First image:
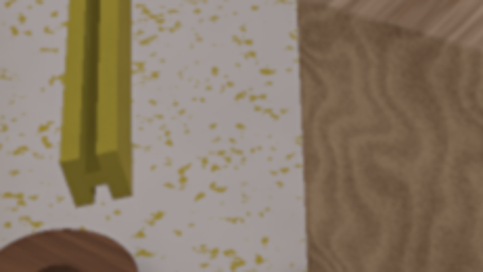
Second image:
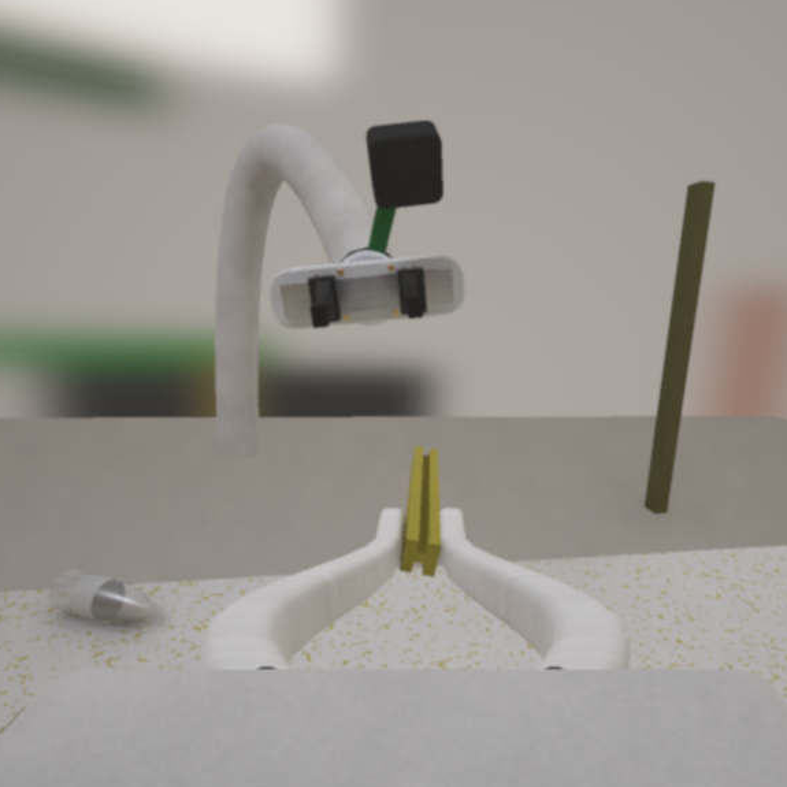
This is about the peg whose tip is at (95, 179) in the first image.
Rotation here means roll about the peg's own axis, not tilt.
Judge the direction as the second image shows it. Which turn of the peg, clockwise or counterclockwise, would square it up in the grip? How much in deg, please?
11.9 degrees counterclockwise
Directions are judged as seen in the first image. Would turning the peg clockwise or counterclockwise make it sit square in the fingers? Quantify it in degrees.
11.9 degrees clockwise
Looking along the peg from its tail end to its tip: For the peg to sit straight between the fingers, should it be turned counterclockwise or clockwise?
counterclockwise
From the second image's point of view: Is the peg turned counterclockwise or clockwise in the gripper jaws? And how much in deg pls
11.9 degrees clockwise
